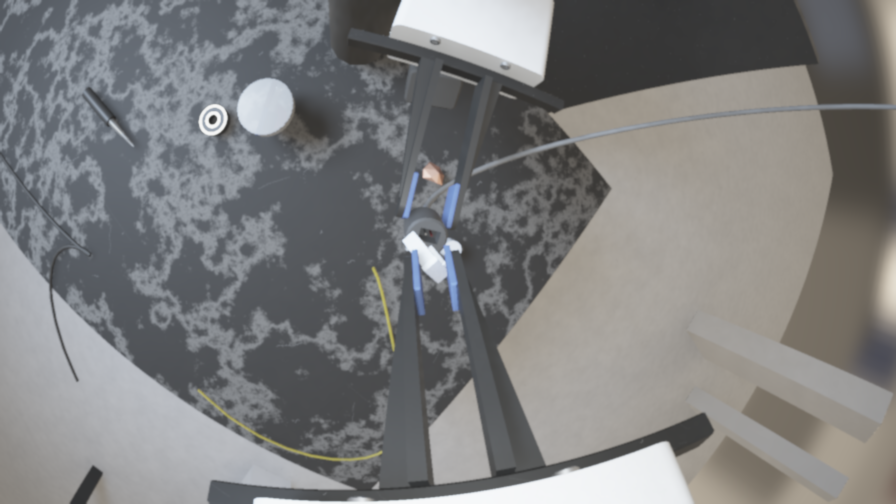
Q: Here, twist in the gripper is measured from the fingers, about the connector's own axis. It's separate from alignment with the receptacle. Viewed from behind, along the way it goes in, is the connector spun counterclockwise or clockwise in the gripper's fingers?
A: counterclockwise

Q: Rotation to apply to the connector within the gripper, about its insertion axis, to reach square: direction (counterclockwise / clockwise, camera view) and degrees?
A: clockwise, 26°

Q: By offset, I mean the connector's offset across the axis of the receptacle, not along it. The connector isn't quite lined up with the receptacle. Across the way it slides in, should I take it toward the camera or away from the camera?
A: away

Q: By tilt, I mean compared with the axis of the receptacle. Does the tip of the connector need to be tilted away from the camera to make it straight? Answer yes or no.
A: yes

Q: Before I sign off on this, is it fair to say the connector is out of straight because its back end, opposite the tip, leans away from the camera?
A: Yes

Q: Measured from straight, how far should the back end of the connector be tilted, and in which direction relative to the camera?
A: 21°, toward the camera

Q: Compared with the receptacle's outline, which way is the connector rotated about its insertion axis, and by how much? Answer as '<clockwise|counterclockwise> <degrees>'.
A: clockwise 36

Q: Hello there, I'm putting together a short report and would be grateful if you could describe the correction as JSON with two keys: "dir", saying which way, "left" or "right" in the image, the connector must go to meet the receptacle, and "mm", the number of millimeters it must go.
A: {"dir": "right", "mm": 6.3}

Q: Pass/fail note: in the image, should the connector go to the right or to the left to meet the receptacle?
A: To the right

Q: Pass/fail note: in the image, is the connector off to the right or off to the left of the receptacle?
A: Off to the left

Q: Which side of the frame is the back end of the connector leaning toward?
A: Right

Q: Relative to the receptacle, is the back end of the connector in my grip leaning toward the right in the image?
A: Yes

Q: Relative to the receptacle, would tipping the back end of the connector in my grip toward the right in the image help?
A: No
